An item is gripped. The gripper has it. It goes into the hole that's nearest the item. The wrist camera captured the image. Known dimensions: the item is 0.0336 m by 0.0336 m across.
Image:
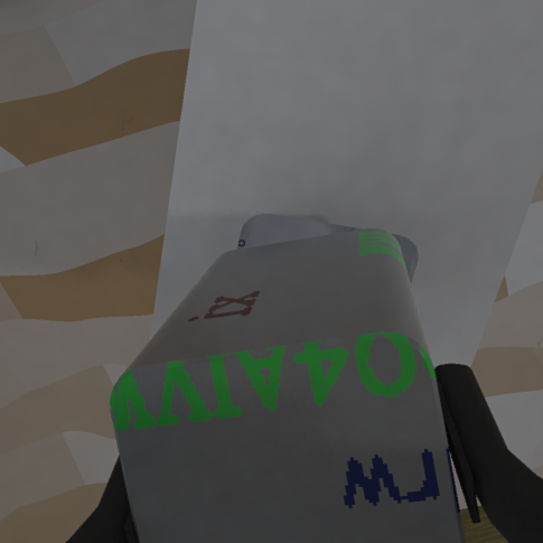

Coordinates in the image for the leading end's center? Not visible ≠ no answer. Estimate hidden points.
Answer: [317, 332]
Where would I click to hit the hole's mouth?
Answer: [316, 300]
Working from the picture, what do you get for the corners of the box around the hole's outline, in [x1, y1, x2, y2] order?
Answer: [217, 209, 424, 381]
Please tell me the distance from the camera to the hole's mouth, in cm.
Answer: 13.8 cm
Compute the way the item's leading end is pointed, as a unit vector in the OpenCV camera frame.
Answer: [0.13, -0.08, 0.99]
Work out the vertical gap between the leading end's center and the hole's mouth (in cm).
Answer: 1.6 cm
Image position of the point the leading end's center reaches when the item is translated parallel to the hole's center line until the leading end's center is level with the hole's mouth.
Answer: [313, 281]
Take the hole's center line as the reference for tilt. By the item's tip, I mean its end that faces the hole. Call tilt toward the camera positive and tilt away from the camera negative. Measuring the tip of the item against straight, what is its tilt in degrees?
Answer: -18°
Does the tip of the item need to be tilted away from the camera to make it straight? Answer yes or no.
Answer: no
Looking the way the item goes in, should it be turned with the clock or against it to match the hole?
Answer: With it
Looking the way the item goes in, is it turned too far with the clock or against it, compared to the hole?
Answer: Against it
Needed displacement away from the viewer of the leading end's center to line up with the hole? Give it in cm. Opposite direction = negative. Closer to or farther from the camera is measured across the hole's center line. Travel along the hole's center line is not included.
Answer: 0.4
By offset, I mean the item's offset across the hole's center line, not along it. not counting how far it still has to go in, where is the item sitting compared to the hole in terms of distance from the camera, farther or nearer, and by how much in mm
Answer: nearer, 4 mm
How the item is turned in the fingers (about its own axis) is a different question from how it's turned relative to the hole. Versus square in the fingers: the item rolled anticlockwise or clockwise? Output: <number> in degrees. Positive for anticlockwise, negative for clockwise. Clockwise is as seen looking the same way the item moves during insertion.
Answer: 0
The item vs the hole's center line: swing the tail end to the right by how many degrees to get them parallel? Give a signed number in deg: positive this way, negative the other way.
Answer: 5
